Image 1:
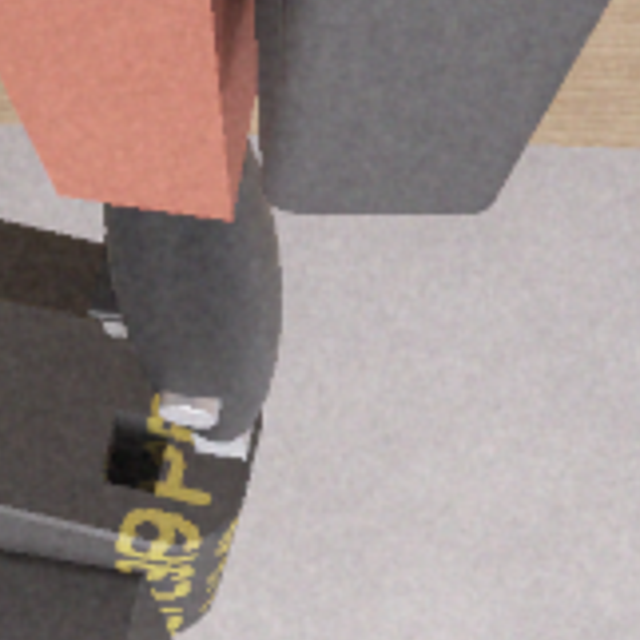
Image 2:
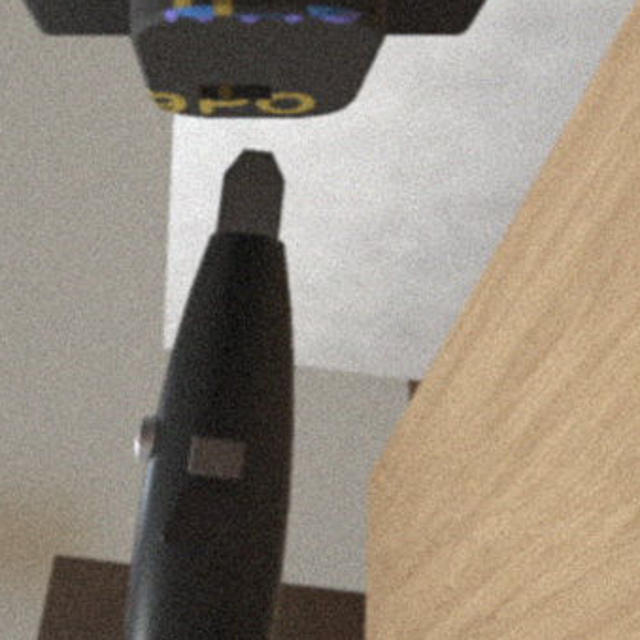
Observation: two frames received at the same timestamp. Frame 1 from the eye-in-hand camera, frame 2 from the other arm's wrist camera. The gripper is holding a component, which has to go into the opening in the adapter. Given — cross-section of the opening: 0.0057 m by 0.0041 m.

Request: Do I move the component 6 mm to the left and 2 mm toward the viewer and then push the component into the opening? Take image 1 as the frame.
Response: Not yet. Tilt the component's back end 8° to the right and 7° away from the viewer, pivoting on its leading end. Twist it 2° clockwise, as seen from its back end. Then make that move, and push it straight in.

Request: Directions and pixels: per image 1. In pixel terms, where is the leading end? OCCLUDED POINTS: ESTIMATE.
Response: x=230, y=431

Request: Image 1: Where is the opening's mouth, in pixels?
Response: x=136, y=451

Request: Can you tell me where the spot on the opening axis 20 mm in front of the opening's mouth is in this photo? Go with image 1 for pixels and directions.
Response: x=150, y=336

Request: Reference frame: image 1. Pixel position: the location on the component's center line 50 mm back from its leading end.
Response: x=166, y=120

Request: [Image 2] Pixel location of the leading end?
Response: x=258, y=153

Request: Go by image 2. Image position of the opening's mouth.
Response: x=235, y=92

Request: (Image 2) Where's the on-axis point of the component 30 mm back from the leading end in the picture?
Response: x=210, y=536

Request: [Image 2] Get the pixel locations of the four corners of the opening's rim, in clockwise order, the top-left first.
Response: x=197, y=84, x=274, y=84, x=272, y=100, x=199, y=99

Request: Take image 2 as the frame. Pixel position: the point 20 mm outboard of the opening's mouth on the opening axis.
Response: x=235, y=359

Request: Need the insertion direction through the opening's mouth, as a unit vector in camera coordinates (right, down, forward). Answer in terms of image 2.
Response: [0.00, -0.99, 0.15]

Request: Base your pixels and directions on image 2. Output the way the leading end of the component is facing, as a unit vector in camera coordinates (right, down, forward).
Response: [0.12, -0.96, 0.27]

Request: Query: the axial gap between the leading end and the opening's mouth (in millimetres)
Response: 3 mm

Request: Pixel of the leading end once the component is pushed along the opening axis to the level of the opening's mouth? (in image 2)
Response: x=258, y=113

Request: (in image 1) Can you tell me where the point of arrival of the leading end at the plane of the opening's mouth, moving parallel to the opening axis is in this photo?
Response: x=226, y=448
